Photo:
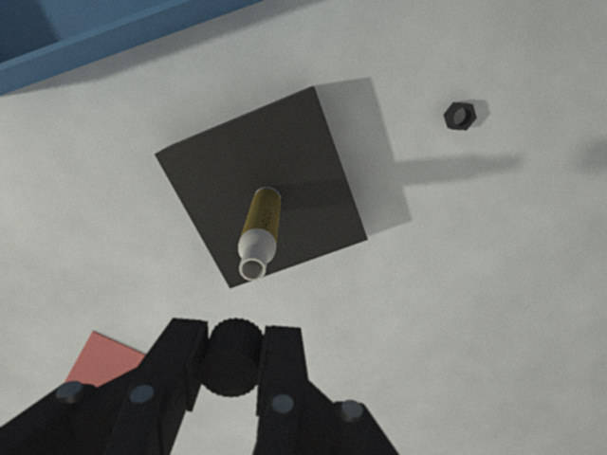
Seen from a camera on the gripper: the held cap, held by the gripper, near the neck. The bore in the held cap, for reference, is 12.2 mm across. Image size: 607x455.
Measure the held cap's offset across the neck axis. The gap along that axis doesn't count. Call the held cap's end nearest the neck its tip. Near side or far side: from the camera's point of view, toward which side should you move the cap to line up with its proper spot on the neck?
Near side
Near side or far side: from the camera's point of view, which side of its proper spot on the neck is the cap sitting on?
Far side
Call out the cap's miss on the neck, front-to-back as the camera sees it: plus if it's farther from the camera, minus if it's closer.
+4.1 mm
